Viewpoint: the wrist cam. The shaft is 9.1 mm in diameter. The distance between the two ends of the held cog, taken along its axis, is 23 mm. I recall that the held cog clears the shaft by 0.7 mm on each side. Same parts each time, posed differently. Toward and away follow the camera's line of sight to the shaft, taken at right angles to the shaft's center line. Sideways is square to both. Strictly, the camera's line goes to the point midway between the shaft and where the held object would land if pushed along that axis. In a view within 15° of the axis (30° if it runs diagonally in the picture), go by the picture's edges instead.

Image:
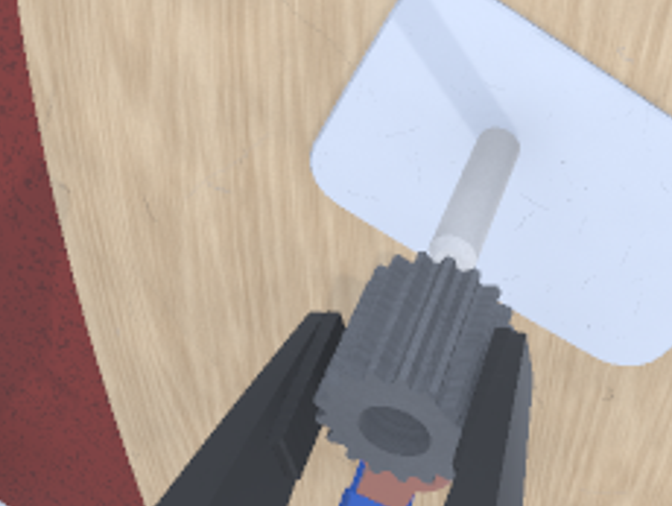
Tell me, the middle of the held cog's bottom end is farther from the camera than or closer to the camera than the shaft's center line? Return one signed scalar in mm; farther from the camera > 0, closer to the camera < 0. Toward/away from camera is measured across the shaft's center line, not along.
-14

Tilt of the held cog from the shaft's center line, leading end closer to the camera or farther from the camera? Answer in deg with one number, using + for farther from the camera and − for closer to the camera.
0

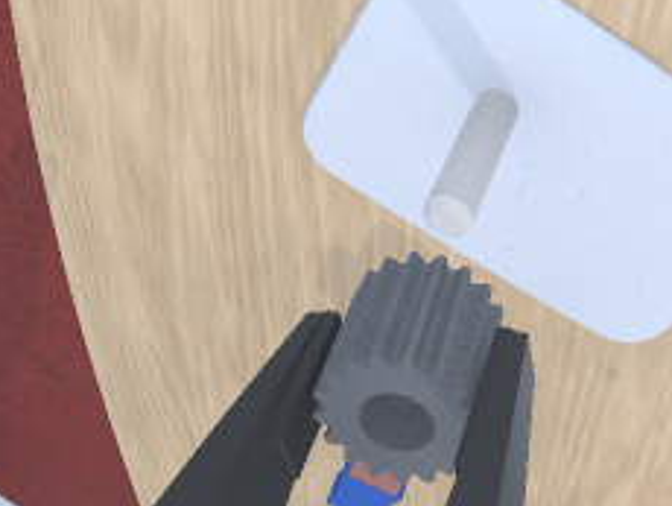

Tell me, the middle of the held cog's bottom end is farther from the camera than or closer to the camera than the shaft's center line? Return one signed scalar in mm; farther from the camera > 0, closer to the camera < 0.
-3

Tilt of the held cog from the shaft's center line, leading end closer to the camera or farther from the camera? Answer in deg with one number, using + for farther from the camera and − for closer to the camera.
+10

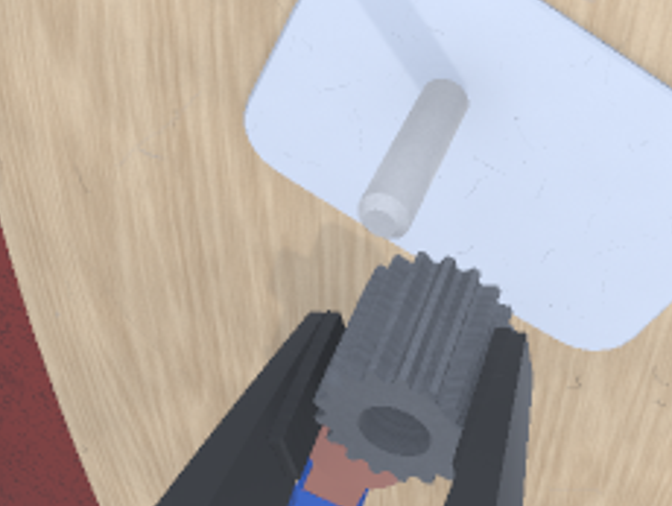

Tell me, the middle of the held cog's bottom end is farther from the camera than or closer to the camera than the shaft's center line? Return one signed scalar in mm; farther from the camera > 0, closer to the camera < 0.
+1

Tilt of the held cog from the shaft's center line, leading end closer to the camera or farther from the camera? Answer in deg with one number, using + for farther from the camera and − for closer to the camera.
0

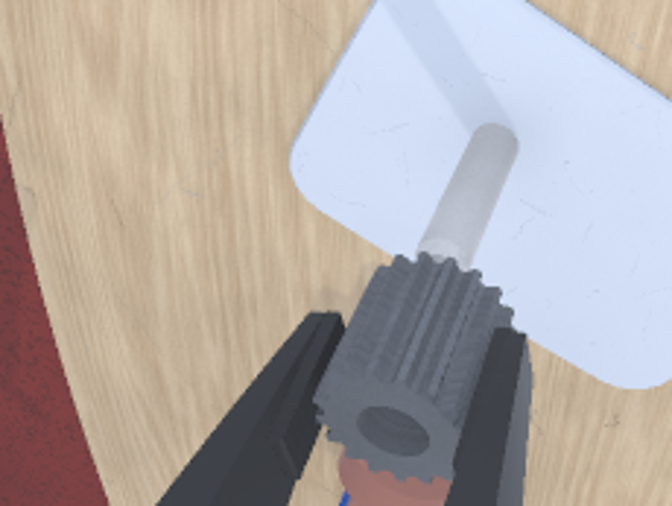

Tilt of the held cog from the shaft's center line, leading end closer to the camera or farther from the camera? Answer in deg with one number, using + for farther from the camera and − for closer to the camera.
-2

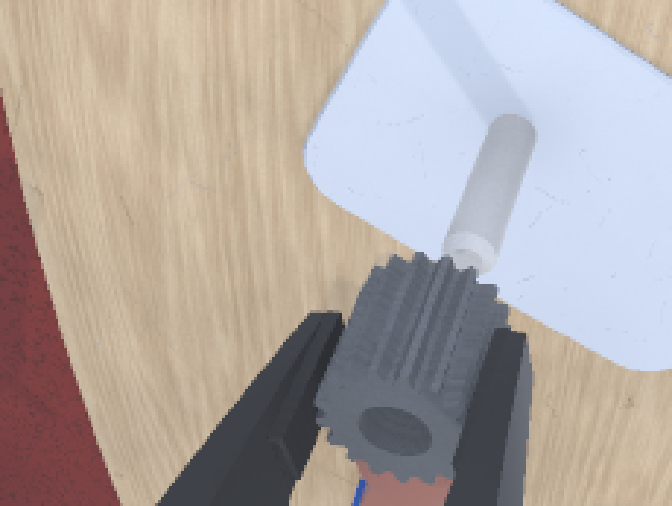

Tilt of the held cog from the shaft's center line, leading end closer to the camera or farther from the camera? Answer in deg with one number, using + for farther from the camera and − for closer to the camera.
0

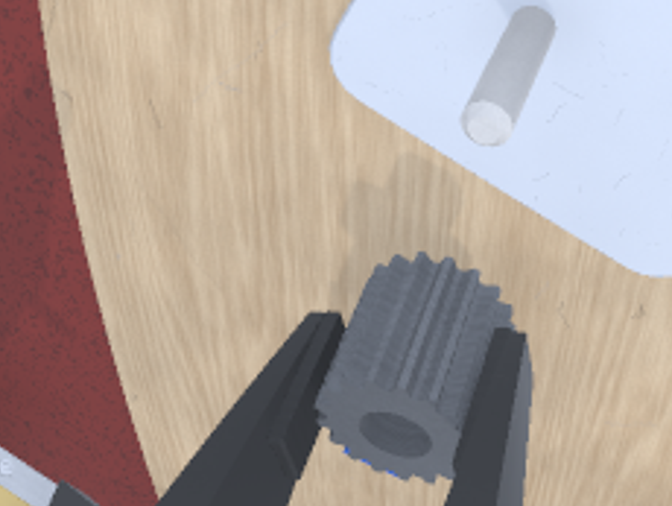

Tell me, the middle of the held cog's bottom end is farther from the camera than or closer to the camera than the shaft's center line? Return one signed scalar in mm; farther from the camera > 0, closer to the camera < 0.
+11

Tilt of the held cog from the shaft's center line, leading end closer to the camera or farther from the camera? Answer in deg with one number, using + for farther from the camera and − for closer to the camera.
-3

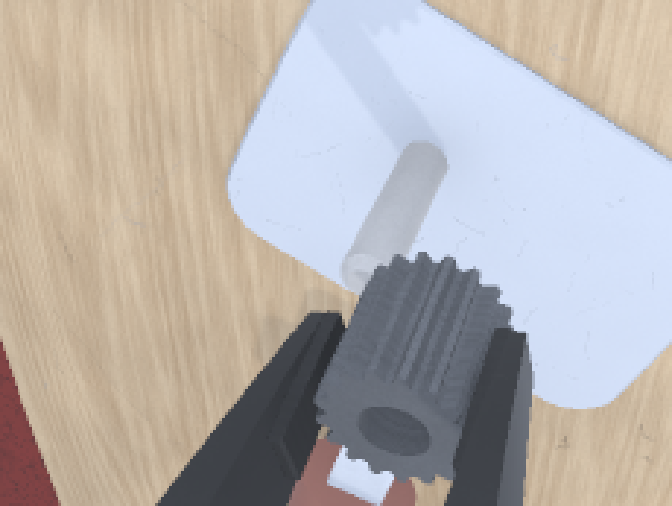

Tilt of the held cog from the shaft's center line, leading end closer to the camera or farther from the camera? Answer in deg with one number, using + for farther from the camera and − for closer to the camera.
-4
